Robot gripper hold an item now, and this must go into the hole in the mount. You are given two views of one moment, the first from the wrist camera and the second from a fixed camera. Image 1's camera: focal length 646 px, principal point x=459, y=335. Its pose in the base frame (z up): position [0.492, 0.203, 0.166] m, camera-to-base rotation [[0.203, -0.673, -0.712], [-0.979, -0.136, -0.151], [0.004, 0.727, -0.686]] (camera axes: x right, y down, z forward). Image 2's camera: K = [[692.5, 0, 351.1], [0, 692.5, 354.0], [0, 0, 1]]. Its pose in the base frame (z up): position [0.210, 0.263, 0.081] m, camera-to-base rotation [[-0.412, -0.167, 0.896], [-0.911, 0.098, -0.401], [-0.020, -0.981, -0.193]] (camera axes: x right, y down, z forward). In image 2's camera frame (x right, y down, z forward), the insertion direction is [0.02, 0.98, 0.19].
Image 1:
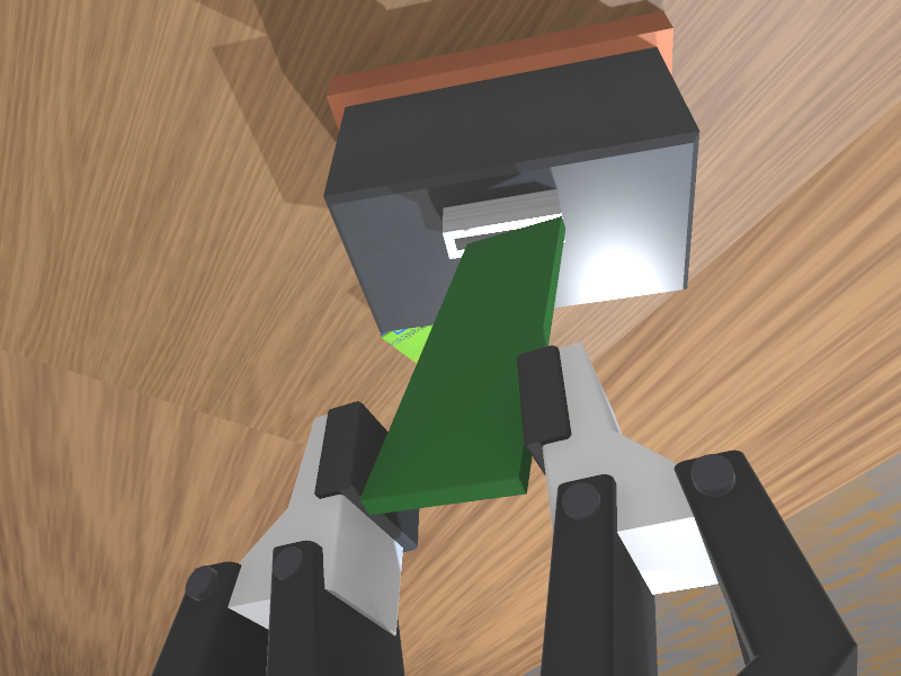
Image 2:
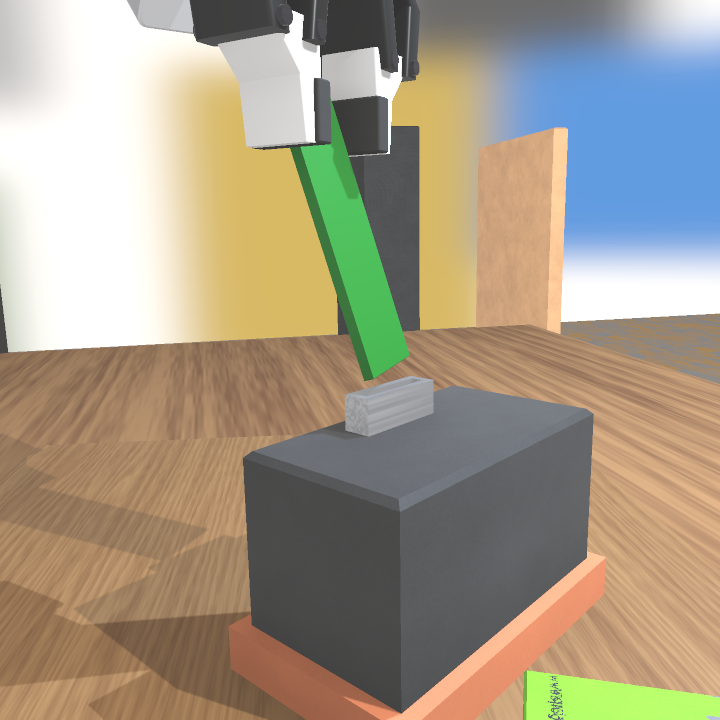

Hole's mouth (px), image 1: x=503, y=237
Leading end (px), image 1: x=515, y=235
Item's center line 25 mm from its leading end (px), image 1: x=501, y=284
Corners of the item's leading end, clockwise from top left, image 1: x=467, y=243, x=561, y=215, x=565, y=228, x=472, y=254
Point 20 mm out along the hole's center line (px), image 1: x=508, y=288
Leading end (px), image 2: x=388, y=367
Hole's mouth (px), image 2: x=390, y=386
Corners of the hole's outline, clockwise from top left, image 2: x=357, y=394, x=411, y=378, x=421, y=380, x=367, y=396
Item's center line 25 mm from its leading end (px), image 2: x=363, y=290
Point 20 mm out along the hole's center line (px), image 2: x=390, y=321
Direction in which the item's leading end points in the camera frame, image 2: [0.30, 0.94, 0.13]
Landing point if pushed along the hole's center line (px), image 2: x=388, y=383
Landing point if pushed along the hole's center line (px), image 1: x=514, y=224
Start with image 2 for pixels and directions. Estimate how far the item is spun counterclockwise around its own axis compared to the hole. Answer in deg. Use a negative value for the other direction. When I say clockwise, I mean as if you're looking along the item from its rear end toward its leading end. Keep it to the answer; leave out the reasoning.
+13
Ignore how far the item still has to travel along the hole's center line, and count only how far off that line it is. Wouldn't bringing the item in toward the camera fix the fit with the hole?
Yes
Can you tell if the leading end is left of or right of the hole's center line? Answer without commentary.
Left
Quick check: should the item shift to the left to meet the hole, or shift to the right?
It should shift to the right.
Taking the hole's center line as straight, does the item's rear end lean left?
Yes
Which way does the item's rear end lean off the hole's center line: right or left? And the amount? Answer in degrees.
17° left
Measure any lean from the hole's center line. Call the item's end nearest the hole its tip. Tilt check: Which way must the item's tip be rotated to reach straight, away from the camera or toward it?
The tip must be rotated 2° away from the camera.
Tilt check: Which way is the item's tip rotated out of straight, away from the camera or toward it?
The tip is rotated 2° toward the camera.
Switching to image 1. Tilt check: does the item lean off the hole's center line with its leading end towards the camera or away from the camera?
Away
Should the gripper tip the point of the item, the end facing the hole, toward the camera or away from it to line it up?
Toward the camera
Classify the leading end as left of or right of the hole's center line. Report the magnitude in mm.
2.9 mm right
